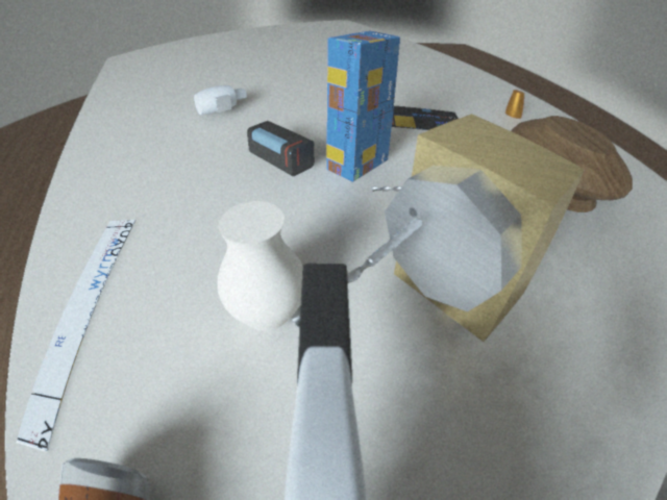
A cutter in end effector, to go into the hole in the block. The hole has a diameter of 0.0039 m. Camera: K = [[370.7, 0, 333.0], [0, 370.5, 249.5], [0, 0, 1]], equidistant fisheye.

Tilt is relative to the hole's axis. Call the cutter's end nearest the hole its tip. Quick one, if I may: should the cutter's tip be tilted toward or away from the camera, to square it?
Away
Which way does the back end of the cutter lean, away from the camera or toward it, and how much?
Away from the camera, 6.4 degrees.
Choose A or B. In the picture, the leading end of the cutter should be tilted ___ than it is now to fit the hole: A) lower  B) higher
A
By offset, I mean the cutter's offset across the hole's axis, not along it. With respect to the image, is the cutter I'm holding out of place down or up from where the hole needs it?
down
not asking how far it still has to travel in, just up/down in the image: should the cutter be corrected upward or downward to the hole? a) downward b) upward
b
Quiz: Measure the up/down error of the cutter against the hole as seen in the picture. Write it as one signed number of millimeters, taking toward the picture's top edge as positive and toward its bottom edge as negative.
-3.8 mm
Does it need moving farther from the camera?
Yes.
